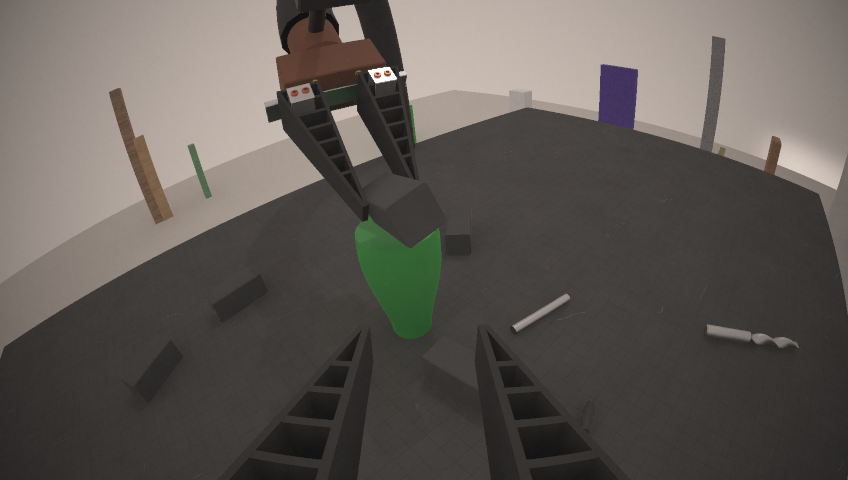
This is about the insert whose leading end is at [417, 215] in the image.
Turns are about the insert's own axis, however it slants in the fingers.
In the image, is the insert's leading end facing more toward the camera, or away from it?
toward

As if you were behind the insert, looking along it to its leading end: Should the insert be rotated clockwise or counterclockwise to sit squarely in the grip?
counterclockwise

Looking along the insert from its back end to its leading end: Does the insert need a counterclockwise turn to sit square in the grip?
yes

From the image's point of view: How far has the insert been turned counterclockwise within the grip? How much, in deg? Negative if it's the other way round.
18.0
